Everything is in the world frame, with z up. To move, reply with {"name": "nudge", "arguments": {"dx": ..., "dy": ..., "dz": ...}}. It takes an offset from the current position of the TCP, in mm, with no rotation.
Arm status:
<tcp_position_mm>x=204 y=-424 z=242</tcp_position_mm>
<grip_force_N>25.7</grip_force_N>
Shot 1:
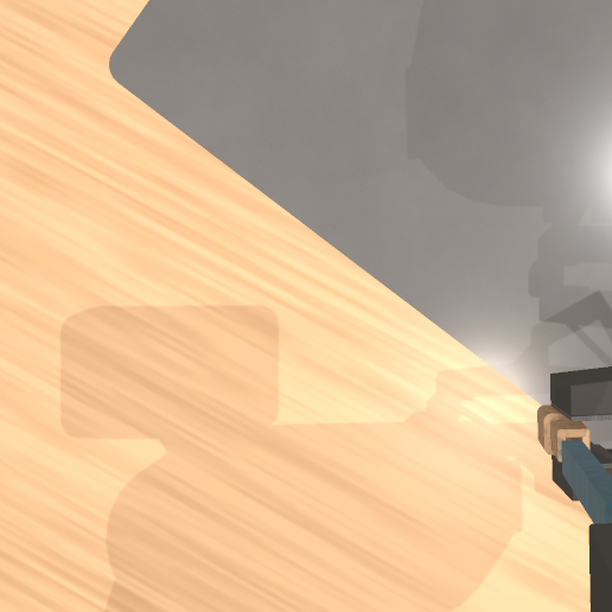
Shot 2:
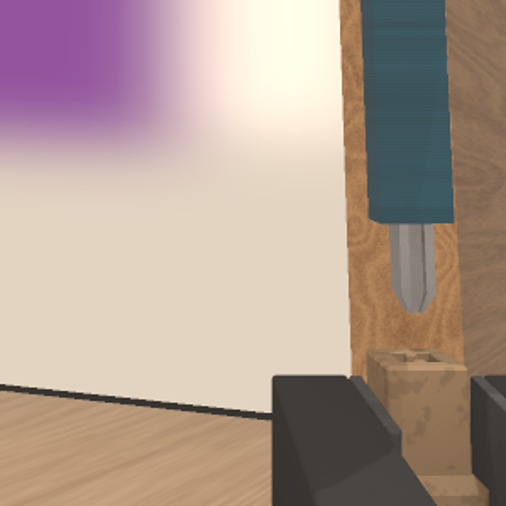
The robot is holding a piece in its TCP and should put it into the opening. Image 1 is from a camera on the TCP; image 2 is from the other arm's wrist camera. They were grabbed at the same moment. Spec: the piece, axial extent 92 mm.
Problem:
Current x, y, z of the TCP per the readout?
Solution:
x=204 y=-424 z=242
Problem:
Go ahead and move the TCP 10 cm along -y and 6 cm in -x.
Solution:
{"name": "nudge", "arguments": {"dx": -60, "dy": -100, "dz": 0}}
